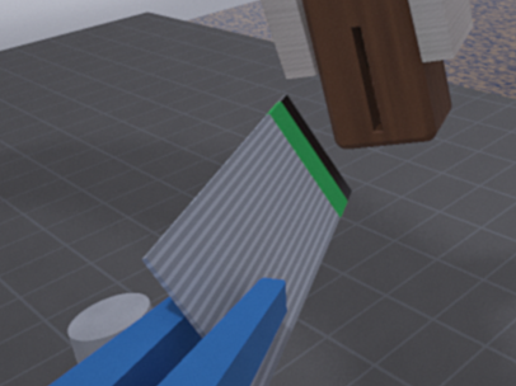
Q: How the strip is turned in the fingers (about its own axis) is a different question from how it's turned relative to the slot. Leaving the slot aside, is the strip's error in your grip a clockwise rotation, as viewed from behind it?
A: No
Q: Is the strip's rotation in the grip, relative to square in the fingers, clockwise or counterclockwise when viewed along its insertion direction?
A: Counterclockwise
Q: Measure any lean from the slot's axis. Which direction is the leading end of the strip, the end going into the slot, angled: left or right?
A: left
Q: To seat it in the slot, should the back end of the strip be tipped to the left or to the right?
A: left
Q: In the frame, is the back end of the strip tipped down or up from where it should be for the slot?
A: up
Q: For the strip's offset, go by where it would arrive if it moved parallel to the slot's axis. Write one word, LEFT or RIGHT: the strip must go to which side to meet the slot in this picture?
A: RIGHT
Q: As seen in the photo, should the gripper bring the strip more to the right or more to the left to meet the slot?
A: It should bring it more to the right.
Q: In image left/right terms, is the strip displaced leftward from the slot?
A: Yes
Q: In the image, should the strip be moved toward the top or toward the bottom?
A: Top
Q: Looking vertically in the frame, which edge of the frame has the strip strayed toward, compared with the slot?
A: The bottom edge
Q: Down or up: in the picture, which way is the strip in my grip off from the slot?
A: down
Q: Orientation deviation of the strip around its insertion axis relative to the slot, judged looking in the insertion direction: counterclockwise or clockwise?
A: counterclockwise
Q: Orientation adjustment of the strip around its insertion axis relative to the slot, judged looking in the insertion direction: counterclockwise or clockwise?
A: clockwise
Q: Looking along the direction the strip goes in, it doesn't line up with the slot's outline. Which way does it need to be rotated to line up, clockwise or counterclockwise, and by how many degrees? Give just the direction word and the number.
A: clockwise 20
